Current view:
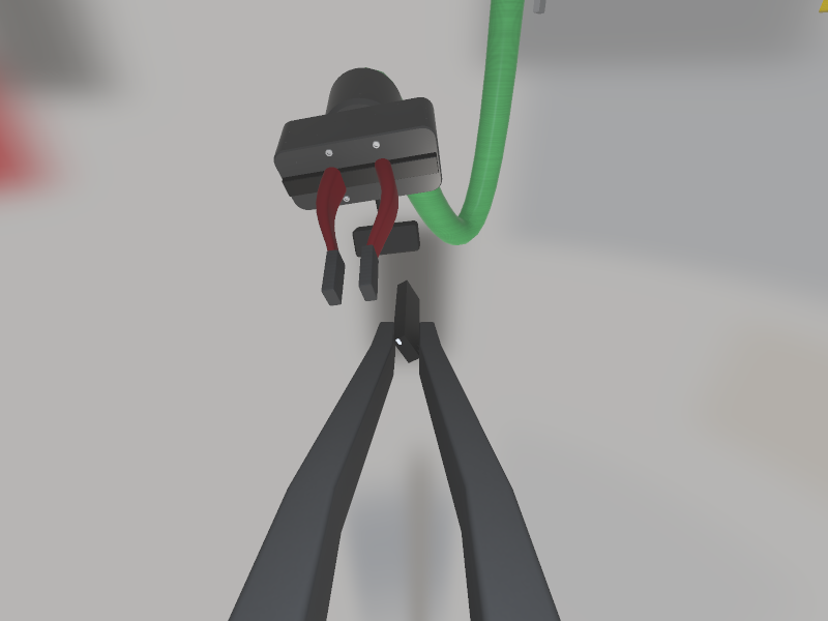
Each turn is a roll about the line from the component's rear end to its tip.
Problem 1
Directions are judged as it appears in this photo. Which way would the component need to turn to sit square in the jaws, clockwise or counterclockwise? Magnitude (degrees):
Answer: 30° clockwise
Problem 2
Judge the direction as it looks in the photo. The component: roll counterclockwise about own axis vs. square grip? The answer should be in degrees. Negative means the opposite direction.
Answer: 30
